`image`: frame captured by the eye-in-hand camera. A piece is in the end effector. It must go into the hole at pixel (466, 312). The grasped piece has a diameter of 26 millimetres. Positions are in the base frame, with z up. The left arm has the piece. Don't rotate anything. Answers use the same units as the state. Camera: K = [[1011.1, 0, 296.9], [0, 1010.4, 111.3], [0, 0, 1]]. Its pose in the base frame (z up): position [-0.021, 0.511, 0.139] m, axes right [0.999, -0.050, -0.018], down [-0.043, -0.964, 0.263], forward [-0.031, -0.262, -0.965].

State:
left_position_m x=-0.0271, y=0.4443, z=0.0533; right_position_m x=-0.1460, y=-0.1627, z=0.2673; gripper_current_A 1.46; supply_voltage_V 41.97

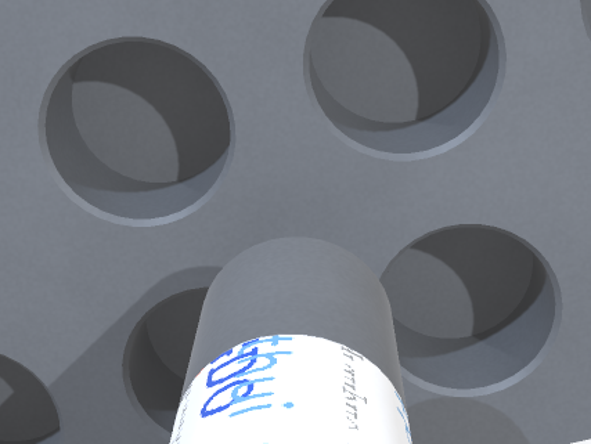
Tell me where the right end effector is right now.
x=-0.1460, y=-0.1627, z=0.2673
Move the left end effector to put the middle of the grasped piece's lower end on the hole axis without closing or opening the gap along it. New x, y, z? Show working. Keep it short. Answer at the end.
Now at x=-0.0271, y=0.4443, z=0.0533
Move by x=0.0263, y=-0.0108, z=0.0000
x: -0.0271 + 0.0263 = -0.0008
y: 0.4443 - 0.0108 = 0.4335
z: 0.0533 + 0.0000 = 0.0533
Final answer: x=-0.0008, y=0.4335, z=0.0533
